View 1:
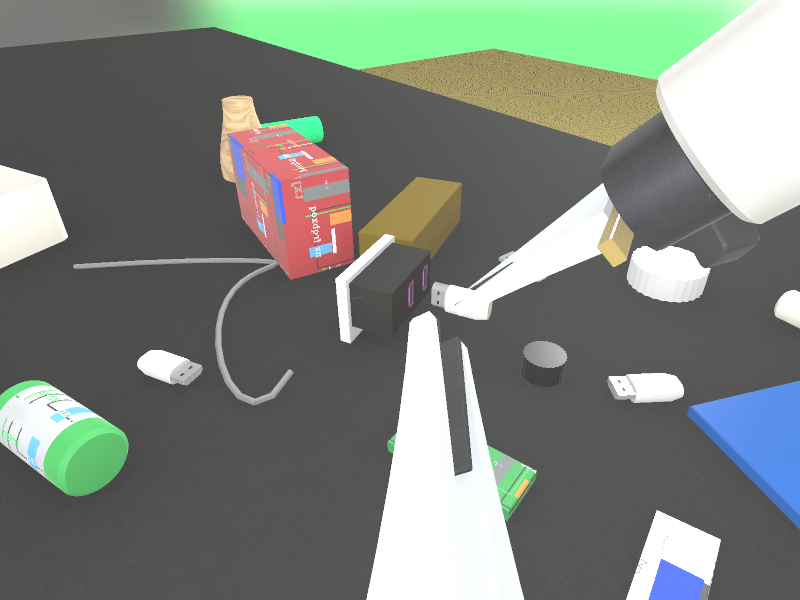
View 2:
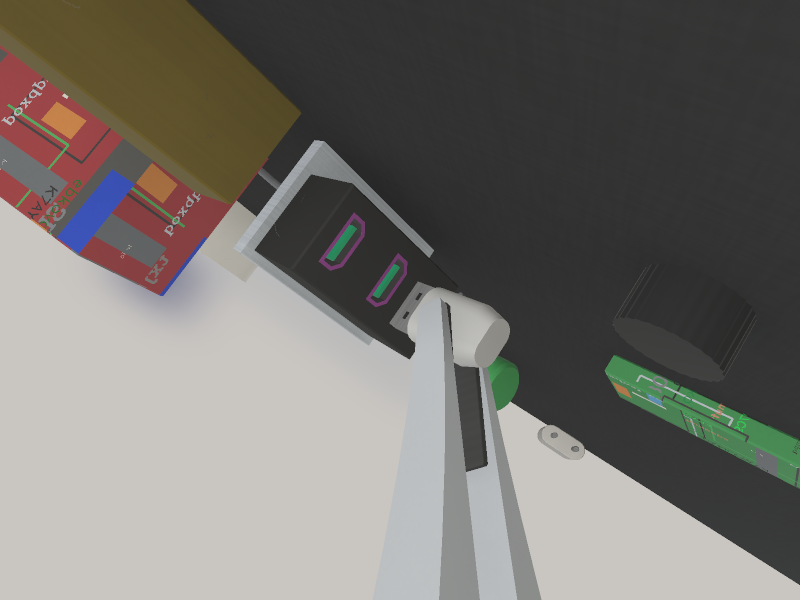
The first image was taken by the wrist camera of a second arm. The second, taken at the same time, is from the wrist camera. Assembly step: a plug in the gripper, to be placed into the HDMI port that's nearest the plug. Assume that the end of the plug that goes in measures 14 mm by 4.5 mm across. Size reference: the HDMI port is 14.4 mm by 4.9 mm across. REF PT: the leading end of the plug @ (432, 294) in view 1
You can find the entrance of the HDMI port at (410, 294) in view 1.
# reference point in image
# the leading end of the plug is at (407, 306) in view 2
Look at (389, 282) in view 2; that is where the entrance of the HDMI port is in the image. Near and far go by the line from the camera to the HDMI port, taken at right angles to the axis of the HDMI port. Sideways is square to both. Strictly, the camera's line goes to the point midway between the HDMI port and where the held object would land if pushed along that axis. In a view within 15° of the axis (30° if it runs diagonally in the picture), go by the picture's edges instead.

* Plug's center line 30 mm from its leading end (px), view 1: (483, 307)
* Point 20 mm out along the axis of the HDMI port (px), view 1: (443, 302)
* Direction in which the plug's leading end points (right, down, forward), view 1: [-0.90, -0.25, 0.36]
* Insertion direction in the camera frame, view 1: [-0.90, -0.23, 0.37]
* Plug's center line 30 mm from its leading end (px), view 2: (482, 338)
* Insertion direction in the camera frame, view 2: [-0.58, -0.25, 0.77]
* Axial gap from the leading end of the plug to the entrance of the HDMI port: 13.5 mm
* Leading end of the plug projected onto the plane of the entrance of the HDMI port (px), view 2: (381, 293)
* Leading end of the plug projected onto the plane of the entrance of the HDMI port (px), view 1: (410, 288)

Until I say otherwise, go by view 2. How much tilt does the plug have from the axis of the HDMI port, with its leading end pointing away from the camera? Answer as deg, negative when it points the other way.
0

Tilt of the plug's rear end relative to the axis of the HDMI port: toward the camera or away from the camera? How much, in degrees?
0°

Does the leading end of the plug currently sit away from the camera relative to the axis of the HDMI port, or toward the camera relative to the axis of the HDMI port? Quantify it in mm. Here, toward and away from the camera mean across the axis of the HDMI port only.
Toward, 1.0 mm

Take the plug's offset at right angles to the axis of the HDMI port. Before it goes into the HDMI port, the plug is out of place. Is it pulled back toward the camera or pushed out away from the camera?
Pulled back
